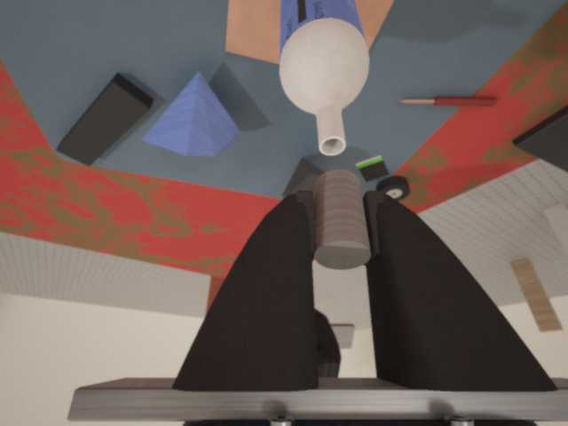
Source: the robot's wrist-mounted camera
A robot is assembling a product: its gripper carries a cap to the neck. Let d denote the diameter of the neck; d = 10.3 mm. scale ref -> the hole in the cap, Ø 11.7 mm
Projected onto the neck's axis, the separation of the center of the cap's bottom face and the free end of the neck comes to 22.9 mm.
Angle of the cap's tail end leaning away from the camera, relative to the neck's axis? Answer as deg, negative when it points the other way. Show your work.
If it were straight, the cap would be seen about 54° from end-on
It's seen about 45° from end-on
Its tail end leans 54 - 45 = 9° nearer to the camera, so its leading end points further from the camera
Answer: -9
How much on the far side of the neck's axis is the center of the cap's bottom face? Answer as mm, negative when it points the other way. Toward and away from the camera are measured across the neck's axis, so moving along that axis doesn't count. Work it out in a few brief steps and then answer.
Leading end at (336, 185), neck at (332, 146)
Gap along the axis ≈ 22.9 mm
Pushed straight on, it lands at (331, 136)
Its miss has a component of 10.1 px nearer to the camera
Scale that way ≈ 1.89 px/mm
Offset = 10.1 / 1.89 = 5.3 mm
Answer: -5.3
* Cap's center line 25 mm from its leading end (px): (341, 249)
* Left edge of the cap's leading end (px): (314, 188)
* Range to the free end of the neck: 11.4 cm
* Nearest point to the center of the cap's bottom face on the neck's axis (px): (338, 194)
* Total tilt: 9°
